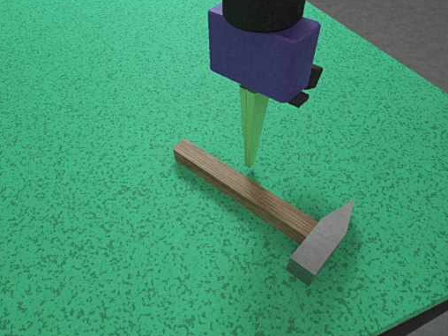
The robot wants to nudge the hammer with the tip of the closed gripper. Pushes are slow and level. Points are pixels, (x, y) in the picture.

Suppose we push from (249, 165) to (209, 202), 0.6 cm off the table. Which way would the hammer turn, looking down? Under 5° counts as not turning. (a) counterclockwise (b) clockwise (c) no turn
a
